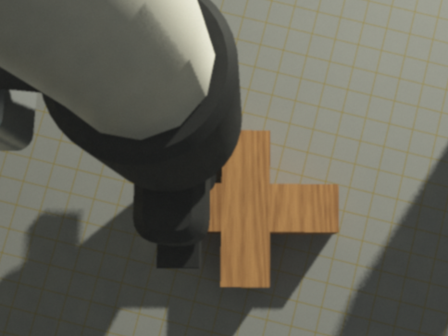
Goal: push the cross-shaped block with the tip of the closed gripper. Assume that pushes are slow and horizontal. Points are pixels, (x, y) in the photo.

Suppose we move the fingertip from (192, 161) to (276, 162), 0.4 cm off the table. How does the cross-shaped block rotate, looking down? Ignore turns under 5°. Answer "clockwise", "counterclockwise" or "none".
clockwise
